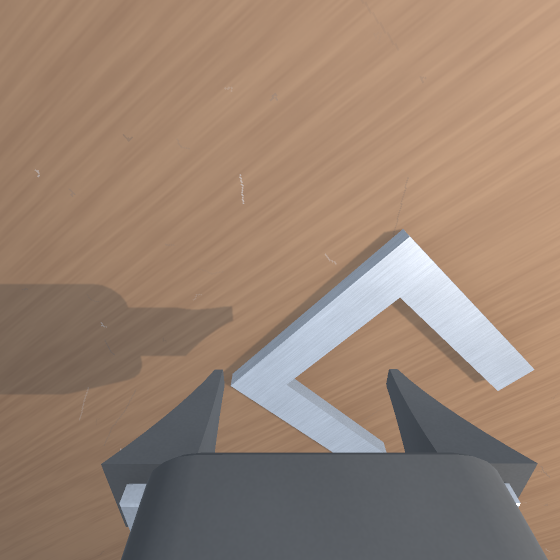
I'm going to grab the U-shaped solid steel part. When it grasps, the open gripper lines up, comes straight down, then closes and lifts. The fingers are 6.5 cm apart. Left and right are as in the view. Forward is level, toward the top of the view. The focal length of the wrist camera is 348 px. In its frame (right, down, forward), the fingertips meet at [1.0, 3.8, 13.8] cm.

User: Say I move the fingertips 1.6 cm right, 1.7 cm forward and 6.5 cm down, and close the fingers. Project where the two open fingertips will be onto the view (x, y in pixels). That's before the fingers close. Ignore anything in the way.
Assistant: [267, 266] and [388, 266]

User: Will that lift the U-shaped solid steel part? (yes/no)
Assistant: no

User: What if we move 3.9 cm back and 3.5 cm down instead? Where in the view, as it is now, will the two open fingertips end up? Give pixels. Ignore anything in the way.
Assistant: [238, 383] and [359, 383]

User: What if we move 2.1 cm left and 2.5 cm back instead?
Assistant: [180, 419] and [330, 419]

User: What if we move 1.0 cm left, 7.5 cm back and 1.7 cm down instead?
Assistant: [221, 457] and [340, 457]
